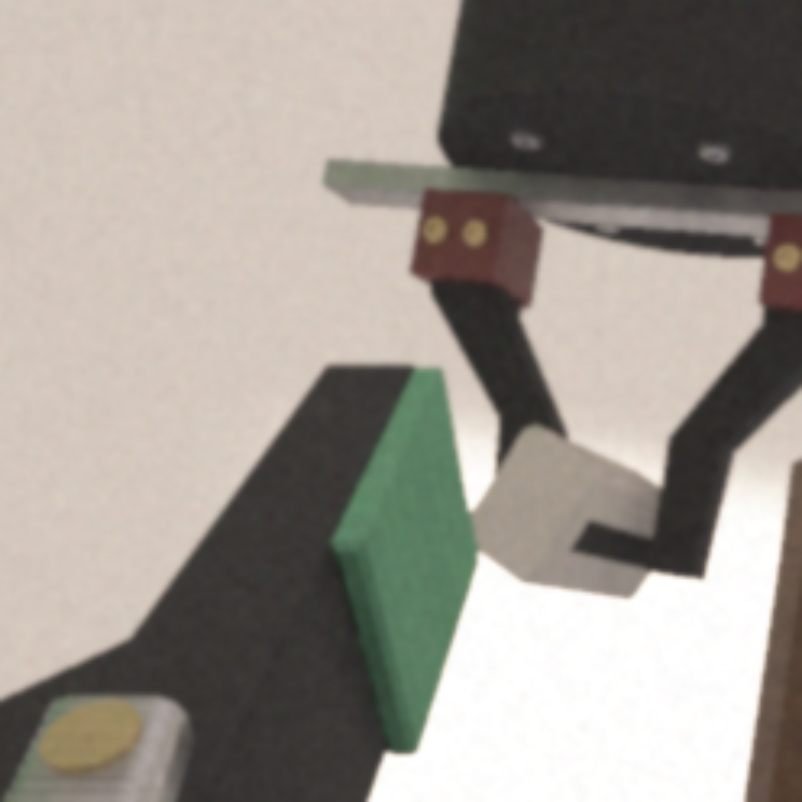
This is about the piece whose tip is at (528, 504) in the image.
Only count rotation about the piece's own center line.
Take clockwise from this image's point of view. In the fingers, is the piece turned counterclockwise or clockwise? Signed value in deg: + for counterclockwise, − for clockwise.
-26

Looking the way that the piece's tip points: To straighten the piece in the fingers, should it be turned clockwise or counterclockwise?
Clockwise
